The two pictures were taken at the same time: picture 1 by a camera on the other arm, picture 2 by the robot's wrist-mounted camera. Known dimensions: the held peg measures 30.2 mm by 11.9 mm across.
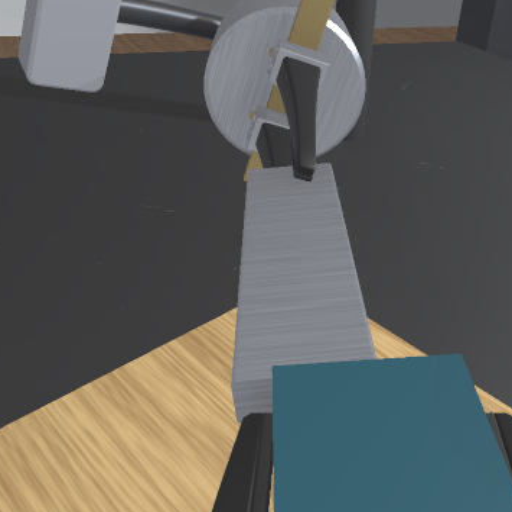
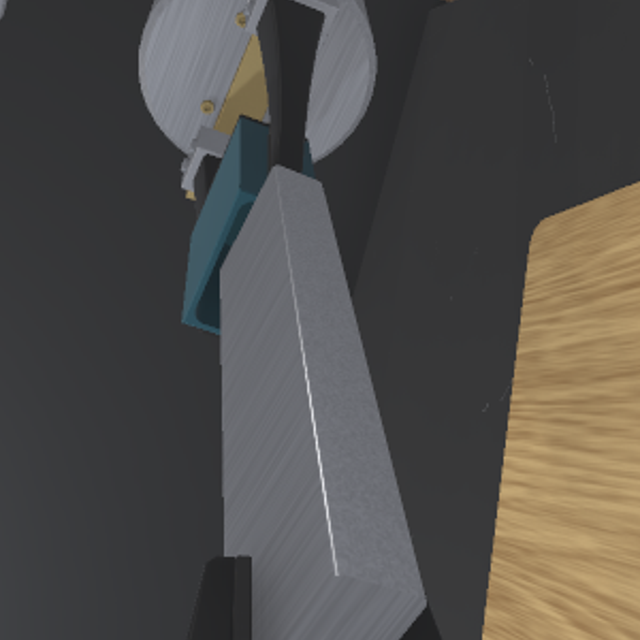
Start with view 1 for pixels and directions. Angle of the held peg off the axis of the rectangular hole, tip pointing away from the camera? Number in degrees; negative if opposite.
-2
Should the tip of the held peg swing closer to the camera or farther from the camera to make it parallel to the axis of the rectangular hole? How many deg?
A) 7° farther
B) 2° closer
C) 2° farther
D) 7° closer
C
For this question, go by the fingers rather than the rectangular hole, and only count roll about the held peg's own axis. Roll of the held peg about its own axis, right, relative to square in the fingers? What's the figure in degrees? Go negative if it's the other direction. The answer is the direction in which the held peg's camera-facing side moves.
-23
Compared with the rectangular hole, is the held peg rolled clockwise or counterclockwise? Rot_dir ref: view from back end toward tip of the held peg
clockwise
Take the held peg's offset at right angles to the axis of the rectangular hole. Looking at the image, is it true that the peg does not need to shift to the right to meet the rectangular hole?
No
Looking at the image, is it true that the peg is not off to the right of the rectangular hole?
Yes
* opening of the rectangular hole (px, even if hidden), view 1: (366,393)
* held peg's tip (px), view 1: (307,396)
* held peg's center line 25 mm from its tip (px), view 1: (301,319)
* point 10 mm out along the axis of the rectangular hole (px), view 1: (359,358)
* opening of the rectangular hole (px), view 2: (249,272)
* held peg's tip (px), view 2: (269,230)
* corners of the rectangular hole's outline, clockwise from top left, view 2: (243,197), (311,221), (254,340), (190,319)
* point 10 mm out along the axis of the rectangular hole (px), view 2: (249,296)
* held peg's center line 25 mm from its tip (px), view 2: (277,292)
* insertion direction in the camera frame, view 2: [0.00, -0.47, 0.88]
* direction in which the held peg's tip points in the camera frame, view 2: [-0.03, -0.48, 0.87]
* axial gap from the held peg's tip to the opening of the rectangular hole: 0.5 mm
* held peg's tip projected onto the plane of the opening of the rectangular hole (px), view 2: (269,228)
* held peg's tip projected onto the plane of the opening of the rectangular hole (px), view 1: (307,398)
